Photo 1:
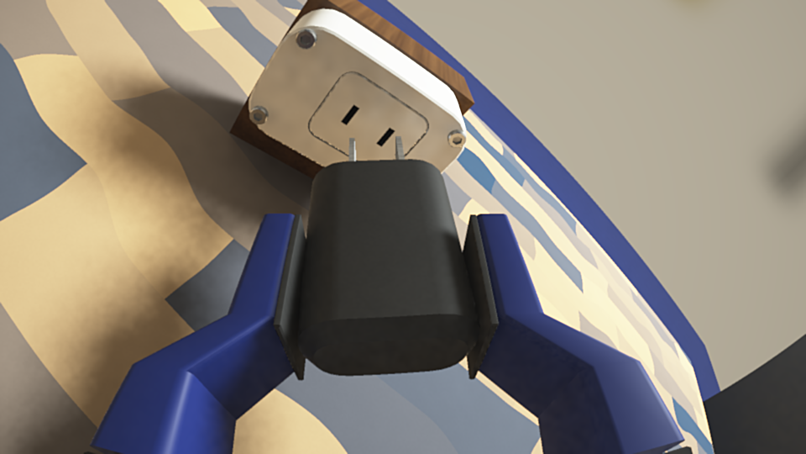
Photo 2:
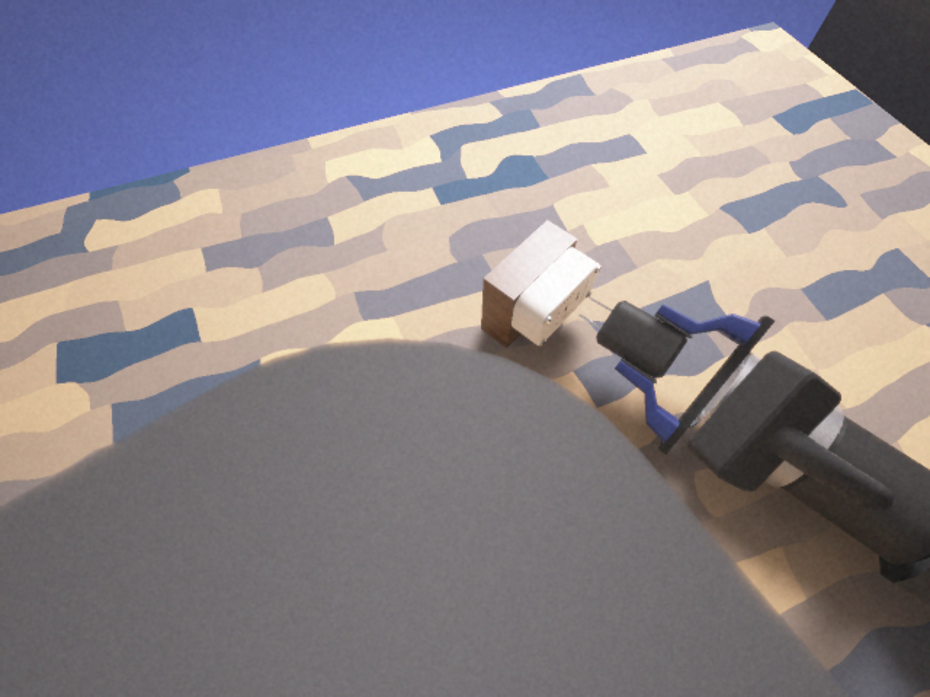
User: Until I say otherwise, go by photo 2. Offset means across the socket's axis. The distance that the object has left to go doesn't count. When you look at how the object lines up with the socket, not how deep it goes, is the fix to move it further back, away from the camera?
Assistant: No
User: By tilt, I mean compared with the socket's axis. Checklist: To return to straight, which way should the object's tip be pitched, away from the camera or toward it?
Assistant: The tip should be pitched 2° away from the camera.
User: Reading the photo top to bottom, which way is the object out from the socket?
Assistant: Toward the top
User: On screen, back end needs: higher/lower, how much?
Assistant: Lower, 4°
